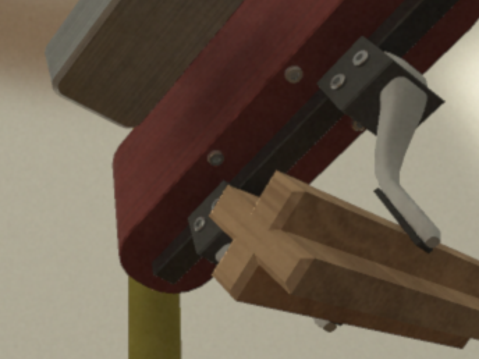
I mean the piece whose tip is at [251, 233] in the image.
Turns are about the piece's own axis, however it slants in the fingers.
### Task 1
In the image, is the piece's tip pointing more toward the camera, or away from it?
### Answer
toward
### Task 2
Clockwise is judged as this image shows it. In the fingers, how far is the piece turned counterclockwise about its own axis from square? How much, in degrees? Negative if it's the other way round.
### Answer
15
